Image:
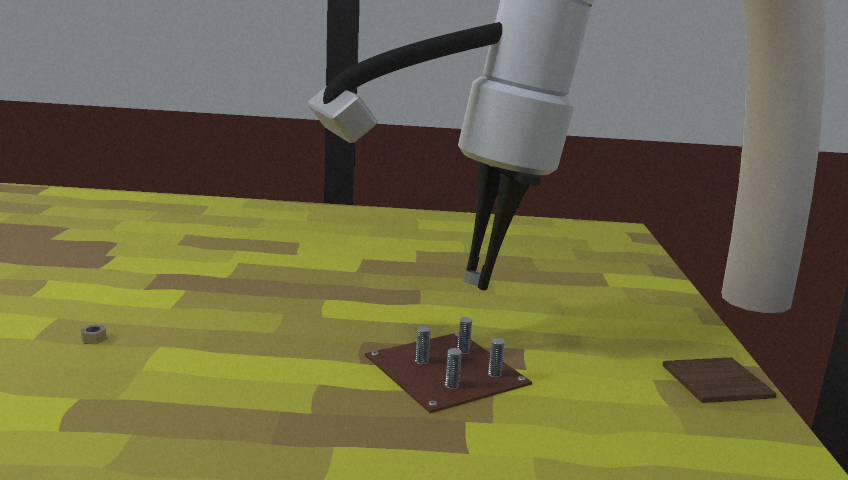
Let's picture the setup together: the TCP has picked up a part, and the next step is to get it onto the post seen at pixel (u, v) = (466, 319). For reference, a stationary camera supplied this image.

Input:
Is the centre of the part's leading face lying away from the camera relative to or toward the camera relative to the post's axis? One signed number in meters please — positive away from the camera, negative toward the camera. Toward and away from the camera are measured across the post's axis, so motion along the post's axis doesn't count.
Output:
0.016
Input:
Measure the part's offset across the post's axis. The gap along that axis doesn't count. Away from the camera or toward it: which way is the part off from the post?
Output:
away
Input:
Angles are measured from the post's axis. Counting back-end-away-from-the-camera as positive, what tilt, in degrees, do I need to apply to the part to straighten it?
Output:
-14 degrees
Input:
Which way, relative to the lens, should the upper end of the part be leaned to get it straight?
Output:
Toward the lens
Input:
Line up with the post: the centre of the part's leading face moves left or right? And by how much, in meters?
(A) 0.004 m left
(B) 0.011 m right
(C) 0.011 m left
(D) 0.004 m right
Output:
A
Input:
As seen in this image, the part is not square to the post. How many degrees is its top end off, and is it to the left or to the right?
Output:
9 degrees, to the right
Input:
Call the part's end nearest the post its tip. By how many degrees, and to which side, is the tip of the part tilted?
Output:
9° to the left
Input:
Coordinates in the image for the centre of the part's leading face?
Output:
x=474, y=283
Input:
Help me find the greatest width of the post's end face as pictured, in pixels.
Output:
13
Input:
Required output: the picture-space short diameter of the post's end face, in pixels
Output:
5
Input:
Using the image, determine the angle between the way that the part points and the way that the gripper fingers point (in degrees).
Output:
10
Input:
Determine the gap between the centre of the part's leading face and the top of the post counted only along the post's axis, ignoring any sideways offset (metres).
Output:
0.023
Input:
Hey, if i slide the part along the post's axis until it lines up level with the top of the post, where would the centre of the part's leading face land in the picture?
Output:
x=472, y=311
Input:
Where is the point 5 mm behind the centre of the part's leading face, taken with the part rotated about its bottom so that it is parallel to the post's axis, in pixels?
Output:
x=475, y=277
